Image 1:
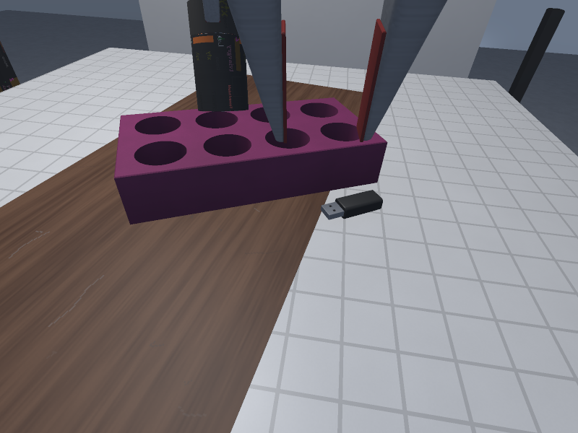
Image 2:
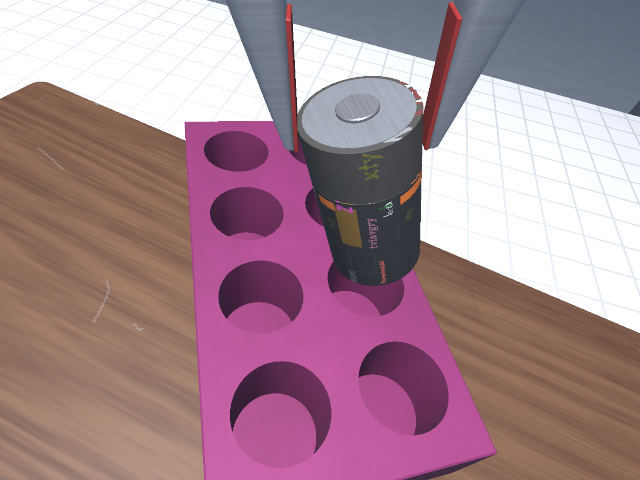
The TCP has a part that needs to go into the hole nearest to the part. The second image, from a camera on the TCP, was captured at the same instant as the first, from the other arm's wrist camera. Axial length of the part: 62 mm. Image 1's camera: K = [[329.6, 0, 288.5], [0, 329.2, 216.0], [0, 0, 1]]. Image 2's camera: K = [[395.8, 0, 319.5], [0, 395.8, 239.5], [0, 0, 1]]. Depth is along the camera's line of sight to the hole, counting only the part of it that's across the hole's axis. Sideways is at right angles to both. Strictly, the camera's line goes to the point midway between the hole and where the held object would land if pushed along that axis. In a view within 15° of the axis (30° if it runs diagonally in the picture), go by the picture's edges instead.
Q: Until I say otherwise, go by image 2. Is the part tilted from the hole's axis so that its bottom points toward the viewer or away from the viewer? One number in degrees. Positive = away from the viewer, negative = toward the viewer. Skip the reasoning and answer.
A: 9.1

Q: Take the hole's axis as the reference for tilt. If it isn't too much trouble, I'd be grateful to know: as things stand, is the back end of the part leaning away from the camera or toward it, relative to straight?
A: Toward

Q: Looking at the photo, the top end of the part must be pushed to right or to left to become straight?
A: right

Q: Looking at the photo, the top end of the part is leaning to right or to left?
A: left

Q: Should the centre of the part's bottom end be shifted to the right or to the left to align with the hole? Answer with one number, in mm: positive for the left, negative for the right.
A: -1.9

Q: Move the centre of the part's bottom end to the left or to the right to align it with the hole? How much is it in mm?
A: Right, 1.9 mm

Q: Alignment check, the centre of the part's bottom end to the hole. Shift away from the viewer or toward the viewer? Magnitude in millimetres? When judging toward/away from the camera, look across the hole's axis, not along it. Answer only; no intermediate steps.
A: Away, 1.9 mm
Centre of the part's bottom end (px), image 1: [223, 110]
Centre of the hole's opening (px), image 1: [227, 144]
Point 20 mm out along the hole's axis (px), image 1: [225, 117]
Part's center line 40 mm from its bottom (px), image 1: [218, 42]
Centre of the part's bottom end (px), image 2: [375, 248]
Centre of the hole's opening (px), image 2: [366, 281]
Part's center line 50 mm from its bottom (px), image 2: [361, 143]
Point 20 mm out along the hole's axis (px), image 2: [378, 253]
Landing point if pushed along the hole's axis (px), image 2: [360, 282]
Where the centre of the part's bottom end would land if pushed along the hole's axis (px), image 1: [226, 143]
